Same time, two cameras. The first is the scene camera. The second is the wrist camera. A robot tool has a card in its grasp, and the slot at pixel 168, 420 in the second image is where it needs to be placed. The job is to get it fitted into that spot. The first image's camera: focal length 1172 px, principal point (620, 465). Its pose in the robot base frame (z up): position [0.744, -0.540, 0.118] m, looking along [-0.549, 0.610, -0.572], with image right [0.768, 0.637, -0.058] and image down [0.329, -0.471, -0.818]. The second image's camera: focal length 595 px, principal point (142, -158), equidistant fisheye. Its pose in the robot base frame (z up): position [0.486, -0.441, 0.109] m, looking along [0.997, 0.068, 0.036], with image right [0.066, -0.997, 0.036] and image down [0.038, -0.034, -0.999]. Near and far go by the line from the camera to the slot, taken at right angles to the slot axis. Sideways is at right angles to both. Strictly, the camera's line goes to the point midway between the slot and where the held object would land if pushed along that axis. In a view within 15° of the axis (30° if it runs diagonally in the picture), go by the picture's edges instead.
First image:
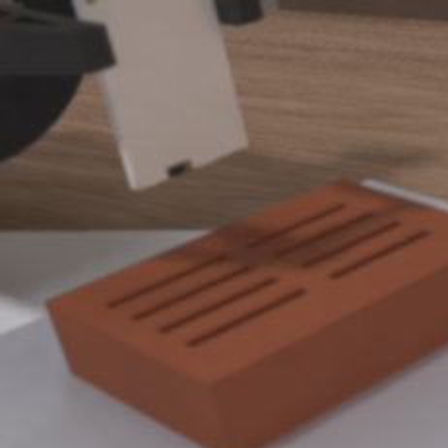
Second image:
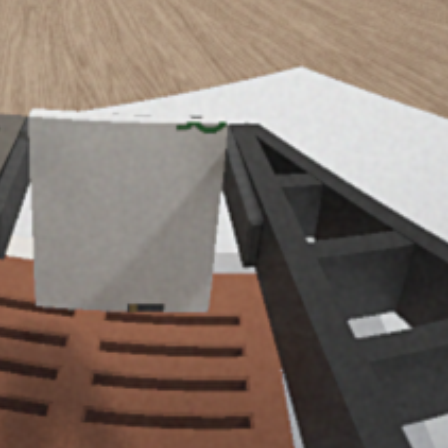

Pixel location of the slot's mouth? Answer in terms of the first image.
(167, 279)
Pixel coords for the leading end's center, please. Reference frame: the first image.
(192, 167)
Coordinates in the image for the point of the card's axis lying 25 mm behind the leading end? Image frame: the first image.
(152, 22)
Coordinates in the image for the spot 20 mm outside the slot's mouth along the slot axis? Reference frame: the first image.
(135, 176)
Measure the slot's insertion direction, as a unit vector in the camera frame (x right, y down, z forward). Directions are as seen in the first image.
[0.06, 0.82, 0.57]
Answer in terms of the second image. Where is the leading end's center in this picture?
(122, 307)
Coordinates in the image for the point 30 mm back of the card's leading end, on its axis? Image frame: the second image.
(127, 131)
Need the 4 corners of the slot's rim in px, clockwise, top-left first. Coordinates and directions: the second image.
(86, 407), (250, 414), (251, 427), (83, 420)
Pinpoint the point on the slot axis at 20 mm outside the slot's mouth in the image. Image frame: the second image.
(176, 340)
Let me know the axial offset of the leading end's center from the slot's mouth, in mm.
20.4 mm
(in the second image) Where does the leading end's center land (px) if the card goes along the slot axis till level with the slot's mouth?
(119, 390)
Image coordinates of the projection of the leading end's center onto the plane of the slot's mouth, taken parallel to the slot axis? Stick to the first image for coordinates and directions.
(221, 271)
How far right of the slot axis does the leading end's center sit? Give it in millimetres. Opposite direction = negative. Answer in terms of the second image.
-7.7
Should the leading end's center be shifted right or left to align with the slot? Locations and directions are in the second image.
Right
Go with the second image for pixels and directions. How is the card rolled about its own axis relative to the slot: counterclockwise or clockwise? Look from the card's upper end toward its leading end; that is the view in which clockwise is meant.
Counterclockwise
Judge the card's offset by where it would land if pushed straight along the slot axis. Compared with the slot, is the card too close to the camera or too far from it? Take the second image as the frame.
Too far
